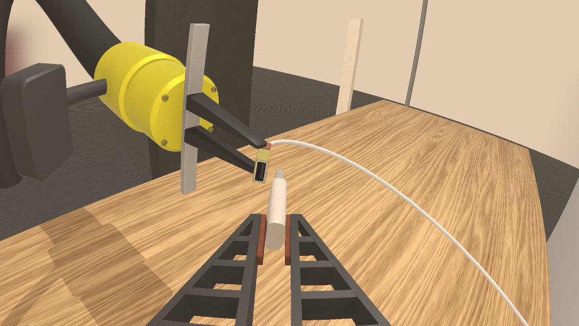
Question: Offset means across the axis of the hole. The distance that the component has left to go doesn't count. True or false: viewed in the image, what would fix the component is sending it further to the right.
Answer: False

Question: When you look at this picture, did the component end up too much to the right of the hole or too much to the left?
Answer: right

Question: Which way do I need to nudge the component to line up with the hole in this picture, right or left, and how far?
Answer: Left, 10.4 mm

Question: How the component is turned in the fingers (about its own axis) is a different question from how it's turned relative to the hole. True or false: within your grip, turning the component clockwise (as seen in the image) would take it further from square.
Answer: True

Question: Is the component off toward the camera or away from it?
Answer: away

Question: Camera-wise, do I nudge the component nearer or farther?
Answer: nearer

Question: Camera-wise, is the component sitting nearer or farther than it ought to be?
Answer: farther
